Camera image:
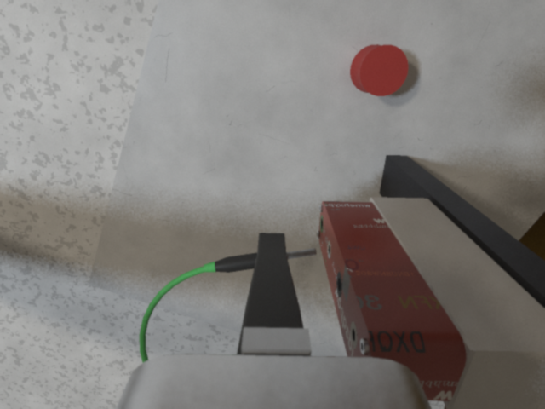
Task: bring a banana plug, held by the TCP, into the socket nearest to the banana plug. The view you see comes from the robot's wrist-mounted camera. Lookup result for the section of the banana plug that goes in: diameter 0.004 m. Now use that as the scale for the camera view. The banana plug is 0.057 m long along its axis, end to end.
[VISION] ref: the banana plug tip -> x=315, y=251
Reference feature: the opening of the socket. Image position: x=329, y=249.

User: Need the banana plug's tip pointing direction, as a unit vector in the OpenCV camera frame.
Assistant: [0.99, -0.14, 0.06]
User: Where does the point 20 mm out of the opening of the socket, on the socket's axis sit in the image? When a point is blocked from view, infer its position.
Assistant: x=293, y=248
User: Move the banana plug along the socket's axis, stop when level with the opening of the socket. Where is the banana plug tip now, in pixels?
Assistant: x=328, y=251
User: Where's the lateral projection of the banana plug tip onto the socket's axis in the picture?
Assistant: x=316, y=249
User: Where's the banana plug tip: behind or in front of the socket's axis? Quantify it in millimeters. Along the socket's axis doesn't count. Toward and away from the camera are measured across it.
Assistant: Can't tell exactly from this view: probably between 4 mm in front and 9 mm behind. A closer look or another angle would help.
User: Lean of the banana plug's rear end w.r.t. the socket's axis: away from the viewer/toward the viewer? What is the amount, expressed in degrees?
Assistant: 1.3 degrees toward
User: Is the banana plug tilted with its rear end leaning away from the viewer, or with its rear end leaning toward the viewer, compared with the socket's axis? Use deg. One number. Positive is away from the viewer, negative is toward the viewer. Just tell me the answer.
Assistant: -1.3
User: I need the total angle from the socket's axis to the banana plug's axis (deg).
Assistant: 9.7
